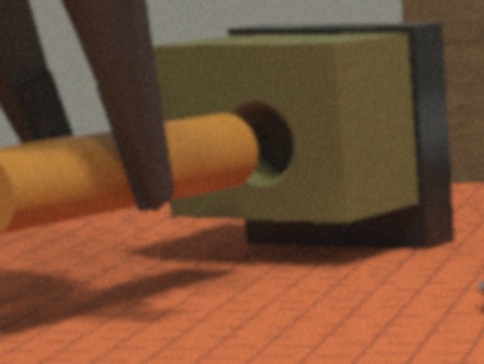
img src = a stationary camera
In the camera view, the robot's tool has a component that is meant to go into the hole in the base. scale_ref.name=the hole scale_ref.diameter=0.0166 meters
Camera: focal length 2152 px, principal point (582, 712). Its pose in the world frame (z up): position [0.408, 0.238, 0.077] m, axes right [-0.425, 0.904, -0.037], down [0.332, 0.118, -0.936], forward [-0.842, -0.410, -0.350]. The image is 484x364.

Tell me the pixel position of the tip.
(227, 150)
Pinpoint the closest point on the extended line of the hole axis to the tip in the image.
(223, 151)
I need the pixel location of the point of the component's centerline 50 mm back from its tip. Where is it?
(90, 174)
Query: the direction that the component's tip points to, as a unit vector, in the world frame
[-1.00, 0.00, -0.01]
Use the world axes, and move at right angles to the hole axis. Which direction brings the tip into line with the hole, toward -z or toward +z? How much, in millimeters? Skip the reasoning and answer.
-z, 0.2 mm
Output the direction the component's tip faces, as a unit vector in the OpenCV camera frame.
[0.43, -0.32, 0.85]
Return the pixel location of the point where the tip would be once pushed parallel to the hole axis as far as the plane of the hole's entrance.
(263, 143)
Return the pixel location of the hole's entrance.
(259, 144)
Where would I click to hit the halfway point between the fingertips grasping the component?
(116, 202)
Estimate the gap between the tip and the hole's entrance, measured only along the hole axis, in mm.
14.6 mm
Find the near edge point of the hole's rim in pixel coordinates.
(288, 138)
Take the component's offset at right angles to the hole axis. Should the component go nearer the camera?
No
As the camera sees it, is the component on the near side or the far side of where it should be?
the near side
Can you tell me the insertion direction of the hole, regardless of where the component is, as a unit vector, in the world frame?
[-1.00, 0.00, 0.00]
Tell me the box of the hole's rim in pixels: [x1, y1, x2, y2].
[229, 107, 289, 180]
